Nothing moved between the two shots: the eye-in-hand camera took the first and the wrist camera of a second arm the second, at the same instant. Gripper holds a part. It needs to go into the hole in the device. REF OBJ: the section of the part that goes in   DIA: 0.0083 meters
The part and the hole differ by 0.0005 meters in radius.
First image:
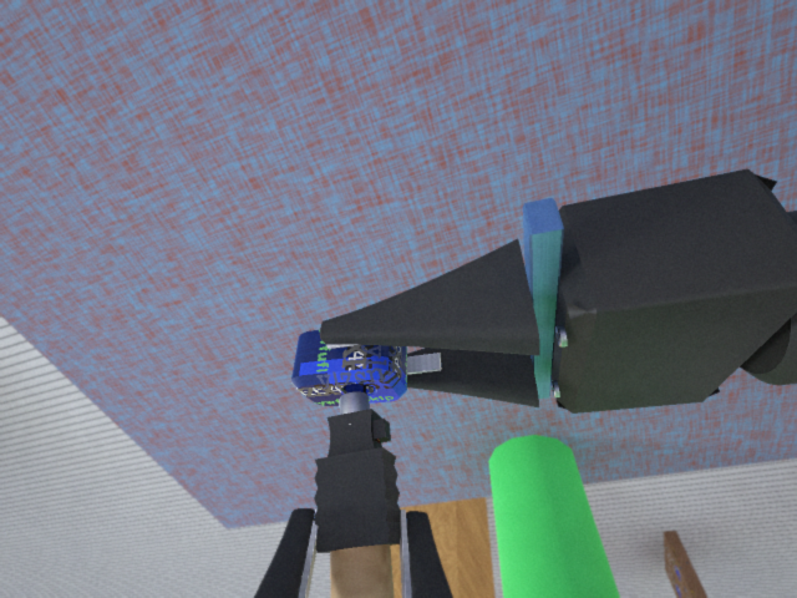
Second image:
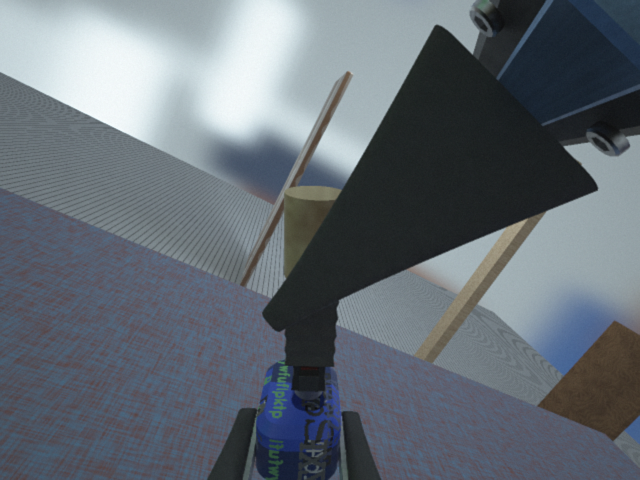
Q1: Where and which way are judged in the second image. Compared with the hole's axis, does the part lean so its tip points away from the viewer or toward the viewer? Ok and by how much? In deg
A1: 7 degrees away
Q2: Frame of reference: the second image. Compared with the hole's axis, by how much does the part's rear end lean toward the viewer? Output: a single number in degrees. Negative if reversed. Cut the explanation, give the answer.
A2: 7
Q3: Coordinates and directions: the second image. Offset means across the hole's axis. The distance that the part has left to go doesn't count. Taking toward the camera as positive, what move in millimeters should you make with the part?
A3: 1.4 mm
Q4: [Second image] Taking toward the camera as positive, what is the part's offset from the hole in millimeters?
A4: -1.4 mm
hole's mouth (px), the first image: [359, 390]
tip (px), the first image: [354, 397]
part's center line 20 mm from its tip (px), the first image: [357, 472]
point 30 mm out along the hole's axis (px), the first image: [350, 509]
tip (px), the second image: [308, 388]
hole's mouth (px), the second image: [308, 397]
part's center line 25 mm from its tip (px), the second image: [311, 313]
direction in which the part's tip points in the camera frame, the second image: [-0.05, 0.93, 0.37]
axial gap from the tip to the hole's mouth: 1.8 mm
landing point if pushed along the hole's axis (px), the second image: [308, 394]
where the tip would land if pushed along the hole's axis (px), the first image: [354, 390]
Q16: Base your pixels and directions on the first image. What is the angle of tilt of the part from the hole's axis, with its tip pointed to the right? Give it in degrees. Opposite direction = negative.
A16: -7
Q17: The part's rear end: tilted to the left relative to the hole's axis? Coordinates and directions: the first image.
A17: no
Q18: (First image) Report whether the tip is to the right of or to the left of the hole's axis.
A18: left
